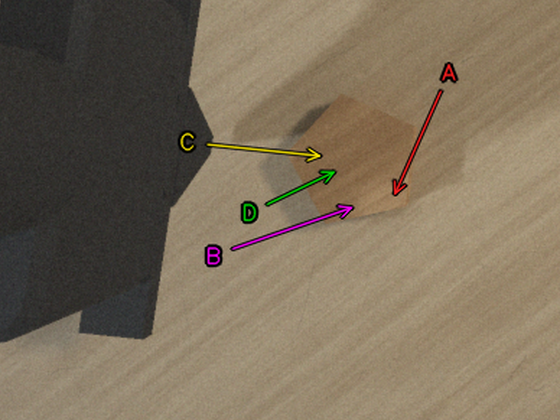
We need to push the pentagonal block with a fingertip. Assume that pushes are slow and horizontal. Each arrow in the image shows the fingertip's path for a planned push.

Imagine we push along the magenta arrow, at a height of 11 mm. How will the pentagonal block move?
It slides, and turns counterclockwise by about 20° (seen from above).
